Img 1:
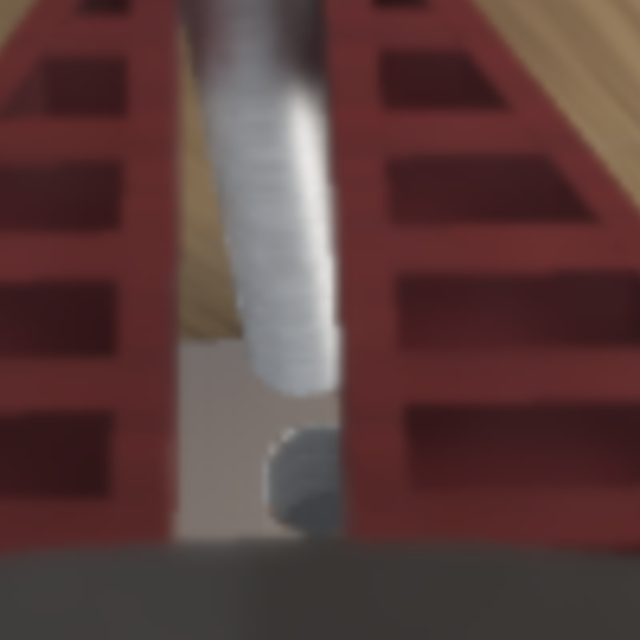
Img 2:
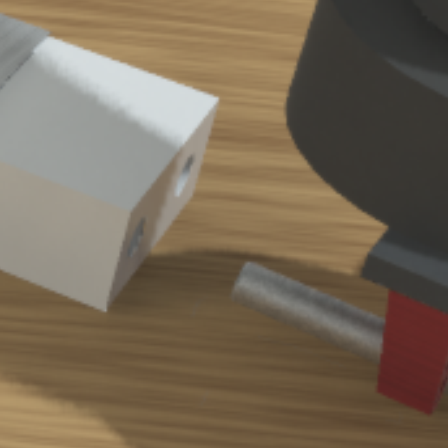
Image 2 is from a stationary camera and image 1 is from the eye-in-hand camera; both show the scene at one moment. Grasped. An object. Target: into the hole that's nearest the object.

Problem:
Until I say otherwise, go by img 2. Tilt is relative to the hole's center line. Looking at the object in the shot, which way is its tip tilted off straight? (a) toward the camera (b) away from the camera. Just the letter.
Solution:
a

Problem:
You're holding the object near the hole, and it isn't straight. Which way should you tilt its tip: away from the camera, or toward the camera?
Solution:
away

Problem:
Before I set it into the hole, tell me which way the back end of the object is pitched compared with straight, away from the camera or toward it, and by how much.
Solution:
Away from the camera by 4.2°

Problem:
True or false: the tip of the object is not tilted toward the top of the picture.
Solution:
False

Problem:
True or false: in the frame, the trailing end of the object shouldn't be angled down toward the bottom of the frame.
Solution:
True
